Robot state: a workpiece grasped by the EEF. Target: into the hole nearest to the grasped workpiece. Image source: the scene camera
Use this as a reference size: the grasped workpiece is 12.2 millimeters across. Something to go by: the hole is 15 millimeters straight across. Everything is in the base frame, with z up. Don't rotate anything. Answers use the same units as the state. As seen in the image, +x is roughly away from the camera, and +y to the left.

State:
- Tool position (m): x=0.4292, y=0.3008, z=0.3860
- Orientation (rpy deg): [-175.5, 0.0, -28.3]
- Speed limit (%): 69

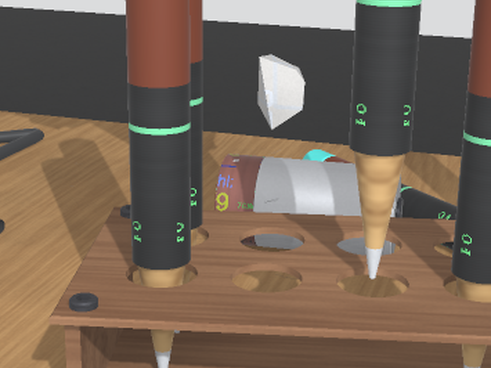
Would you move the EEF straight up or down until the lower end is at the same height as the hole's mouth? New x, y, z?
x=0.4292, y=0.3008, z=0.3850
